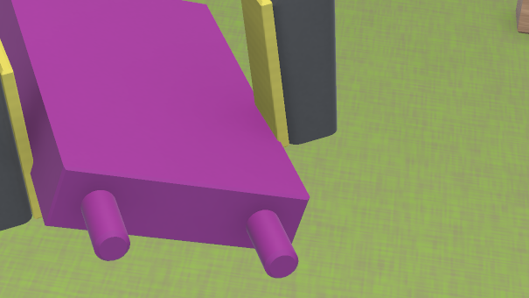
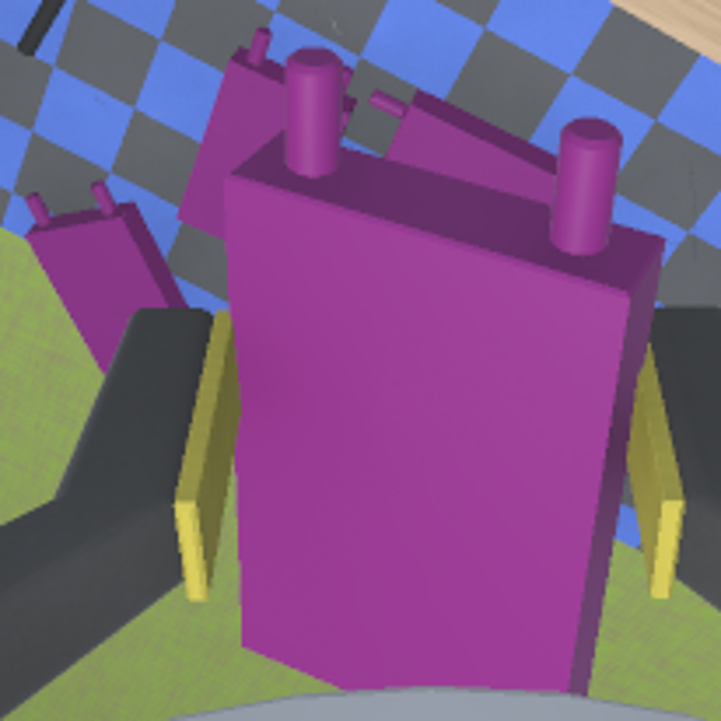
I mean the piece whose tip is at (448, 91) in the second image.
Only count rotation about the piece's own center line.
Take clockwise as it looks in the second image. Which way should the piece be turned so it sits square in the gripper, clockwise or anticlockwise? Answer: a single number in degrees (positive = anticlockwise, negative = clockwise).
25.1
